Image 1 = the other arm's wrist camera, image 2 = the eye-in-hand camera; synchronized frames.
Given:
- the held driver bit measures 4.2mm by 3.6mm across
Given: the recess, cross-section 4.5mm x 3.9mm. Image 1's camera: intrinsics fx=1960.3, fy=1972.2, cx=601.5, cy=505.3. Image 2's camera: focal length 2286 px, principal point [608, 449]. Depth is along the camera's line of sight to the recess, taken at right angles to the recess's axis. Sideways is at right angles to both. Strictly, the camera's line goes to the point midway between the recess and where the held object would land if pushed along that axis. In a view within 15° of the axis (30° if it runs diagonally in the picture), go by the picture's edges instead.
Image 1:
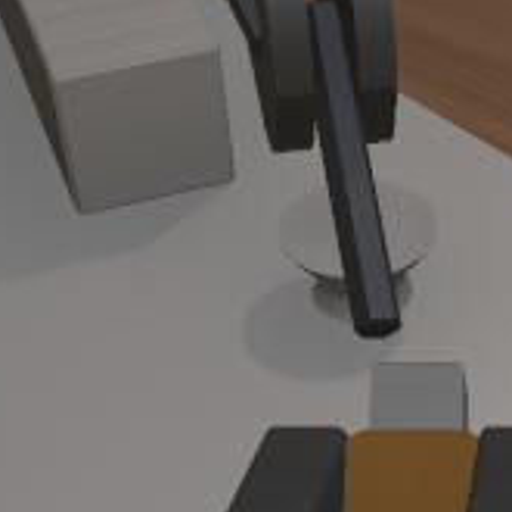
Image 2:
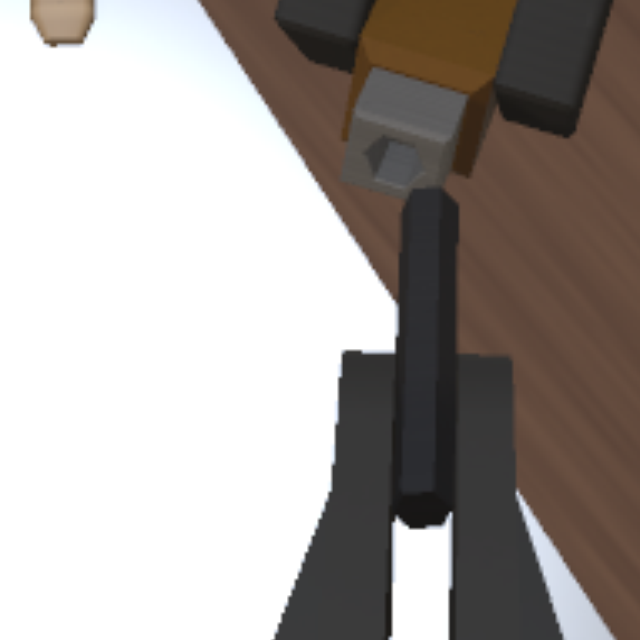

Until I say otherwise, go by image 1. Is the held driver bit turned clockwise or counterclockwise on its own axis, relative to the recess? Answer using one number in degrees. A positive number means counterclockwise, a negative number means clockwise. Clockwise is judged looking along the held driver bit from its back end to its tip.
19
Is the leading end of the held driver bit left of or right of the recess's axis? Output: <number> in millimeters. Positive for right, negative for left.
-3.6
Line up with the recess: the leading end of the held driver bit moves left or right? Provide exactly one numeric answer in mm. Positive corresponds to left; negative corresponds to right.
-3.6
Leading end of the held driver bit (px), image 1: [378, 330]
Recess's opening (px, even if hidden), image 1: [421, 377]
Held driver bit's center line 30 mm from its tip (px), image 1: [320, 19]
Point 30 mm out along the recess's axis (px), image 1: [431, 59]
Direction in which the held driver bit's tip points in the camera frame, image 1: [0.21, 0.93, -0.31]
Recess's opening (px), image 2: [393, 162]
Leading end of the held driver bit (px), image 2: [430, 205]
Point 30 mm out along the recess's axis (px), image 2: [283, 430]
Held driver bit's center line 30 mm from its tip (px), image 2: [422, 500]
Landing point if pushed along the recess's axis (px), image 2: [442, 173]
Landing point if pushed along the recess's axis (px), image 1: [376, 376]
